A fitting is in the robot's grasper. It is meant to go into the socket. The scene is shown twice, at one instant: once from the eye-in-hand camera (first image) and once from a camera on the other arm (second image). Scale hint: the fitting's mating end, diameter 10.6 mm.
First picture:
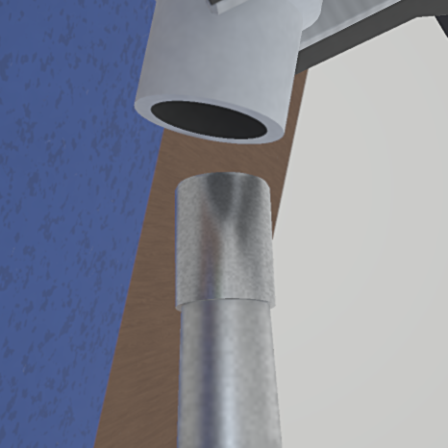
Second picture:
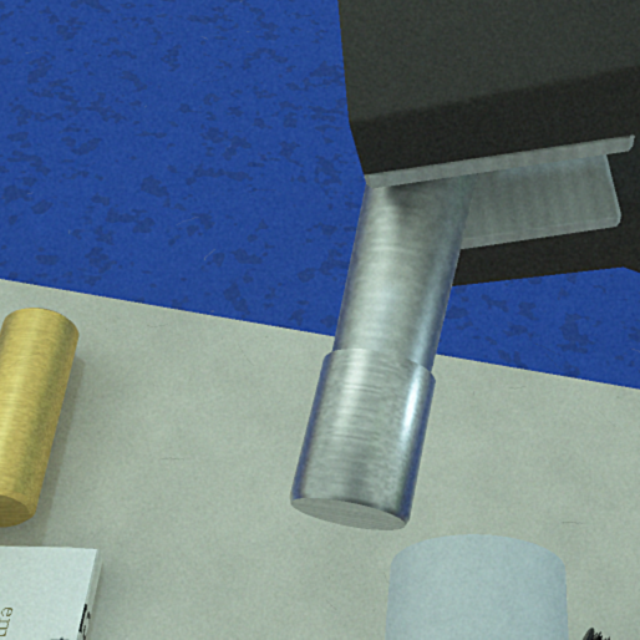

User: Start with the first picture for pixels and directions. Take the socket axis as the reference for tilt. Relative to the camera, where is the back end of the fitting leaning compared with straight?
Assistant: Toward the camera
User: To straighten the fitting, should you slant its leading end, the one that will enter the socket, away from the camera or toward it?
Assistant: toward
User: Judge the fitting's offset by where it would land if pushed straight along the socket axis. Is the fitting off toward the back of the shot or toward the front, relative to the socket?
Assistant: Toward the back
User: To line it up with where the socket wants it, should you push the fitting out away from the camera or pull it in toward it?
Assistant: Pull in
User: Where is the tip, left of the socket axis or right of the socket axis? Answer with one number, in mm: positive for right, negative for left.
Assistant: +2.7
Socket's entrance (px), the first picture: (208, 121)
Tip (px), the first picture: (222, 187)
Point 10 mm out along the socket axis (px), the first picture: (189, 221)
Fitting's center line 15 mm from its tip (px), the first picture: (225, 322)
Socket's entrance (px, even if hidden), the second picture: (477, 571)
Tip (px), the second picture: (348, 514)
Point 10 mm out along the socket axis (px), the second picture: (479, 465)
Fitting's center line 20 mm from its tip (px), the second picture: (393, 308)
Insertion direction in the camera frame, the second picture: [-0.03, 0.78, -0.62]
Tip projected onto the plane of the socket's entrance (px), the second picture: (342, 561)
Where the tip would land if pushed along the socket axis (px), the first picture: (228, 151)
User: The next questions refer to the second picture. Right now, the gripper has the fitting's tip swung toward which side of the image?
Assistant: Left
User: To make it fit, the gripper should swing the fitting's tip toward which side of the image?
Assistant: Right
